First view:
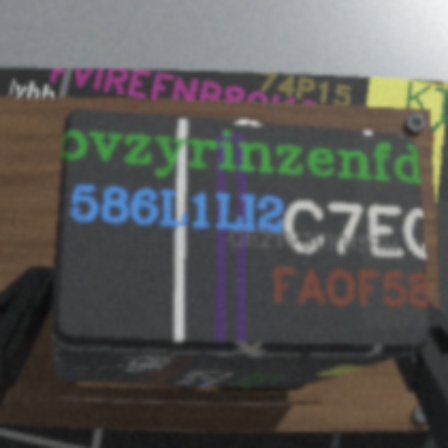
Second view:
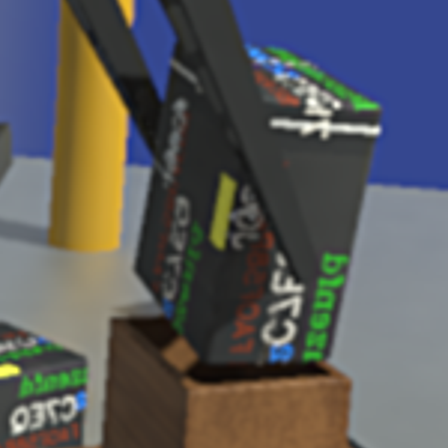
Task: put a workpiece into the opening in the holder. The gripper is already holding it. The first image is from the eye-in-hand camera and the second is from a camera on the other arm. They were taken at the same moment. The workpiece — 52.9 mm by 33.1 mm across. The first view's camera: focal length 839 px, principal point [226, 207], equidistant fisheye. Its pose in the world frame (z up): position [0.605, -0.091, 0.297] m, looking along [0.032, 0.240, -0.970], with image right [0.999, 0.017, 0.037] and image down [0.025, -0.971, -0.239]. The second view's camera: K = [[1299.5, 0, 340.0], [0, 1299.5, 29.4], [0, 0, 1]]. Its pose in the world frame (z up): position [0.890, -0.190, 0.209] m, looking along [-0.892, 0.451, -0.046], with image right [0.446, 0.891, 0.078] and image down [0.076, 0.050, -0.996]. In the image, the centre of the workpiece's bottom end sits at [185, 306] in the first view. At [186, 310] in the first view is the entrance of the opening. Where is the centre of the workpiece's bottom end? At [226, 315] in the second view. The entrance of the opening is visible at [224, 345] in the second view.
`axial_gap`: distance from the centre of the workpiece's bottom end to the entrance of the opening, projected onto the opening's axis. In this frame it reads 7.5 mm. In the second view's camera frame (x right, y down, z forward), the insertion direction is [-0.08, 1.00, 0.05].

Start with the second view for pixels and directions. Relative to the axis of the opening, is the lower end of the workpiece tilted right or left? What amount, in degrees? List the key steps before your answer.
Lower end at [226, 315]
50 mm back along its center line: [265, 116]
If it were straight, that would be at [242, 109]
The difference has a component of 23.2 px right
At about 4.22 px/mm, that's 23.2 / 4.22 = 5.5 mm
Its rear end leans asin(5.5 / 50) = 6° that way, so its lower end points left
Answer: 6 degrees left
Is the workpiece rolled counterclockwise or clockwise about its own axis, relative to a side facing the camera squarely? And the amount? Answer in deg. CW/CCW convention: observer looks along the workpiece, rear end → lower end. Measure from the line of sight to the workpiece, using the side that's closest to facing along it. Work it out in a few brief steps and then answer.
Across its lower end, its midline runs from [165, 315] to [284, 315]
Square to the camera, that would run from [163, 303] to [290, 326]
So it's rolled about 25° counterclockwise
Answer: 25 degrees counterclockwise
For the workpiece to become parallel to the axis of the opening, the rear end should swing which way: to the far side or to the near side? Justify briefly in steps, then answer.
If it were straight, the workpiece would be seen about 75° from end-on
It's seen about 68° from end-on
Its rear end leans 75 - 68 = 7° to the near side, so its lower end points to the far side
Answer: Far side
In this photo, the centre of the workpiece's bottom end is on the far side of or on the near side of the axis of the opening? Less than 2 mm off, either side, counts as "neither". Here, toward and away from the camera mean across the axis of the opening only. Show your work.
Lower end at [226, 315], opening at [224, 345]
Gap along the axis ≈ 7.5 mm
Pushed straight in, it lands at [224, 345]
Its miss has a component of 0.1 px to the far side
Scale that way ≈ 1.22 px/mm
Offset = 0.1 / 1.22 = 0.1 mm
Answer: neither
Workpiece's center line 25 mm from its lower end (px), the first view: [206, 282]
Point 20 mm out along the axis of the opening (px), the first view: [185, 298]
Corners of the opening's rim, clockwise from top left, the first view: [67, 231], [309, 237], [309, 390], [60, 384]
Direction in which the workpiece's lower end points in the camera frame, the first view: [-0.19, 0.29, 0.94]
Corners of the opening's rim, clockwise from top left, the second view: [123, 318], [246, 312], [336, 375], [197, 386]
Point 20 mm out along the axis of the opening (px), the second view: [230, 264]
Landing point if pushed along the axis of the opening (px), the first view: [186, 310]
